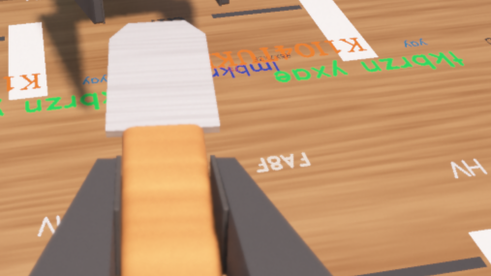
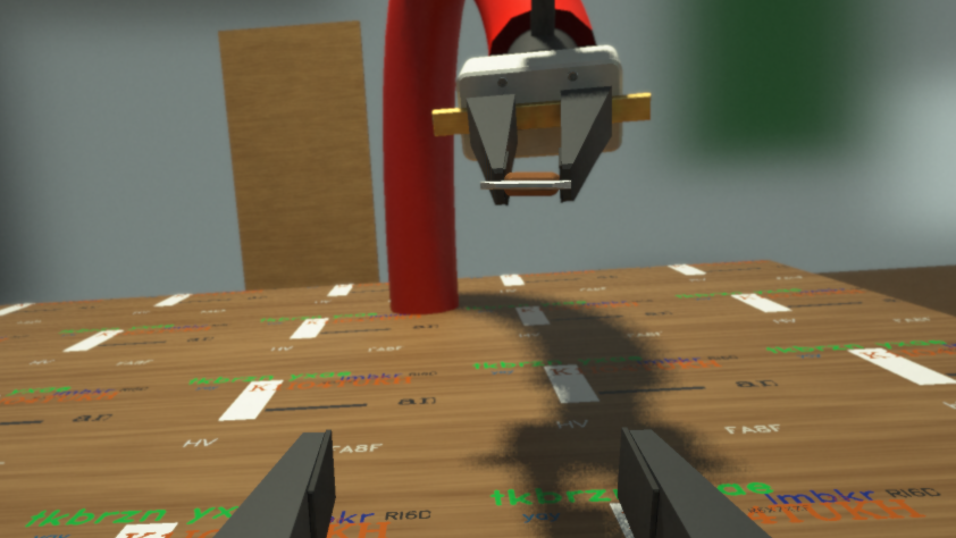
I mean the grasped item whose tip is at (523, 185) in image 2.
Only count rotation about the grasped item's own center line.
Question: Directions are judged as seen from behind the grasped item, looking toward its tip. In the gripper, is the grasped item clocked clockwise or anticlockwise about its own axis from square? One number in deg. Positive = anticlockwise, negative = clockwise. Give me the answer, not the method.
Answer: 3
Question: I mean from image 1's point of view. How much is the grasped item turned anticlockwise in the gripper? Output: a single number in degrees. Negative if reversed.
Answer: 3
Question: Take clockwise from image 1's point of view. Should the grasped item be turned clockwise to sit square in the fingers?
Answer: yes
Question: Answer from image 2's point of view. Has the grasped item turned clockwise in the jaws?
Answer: yes
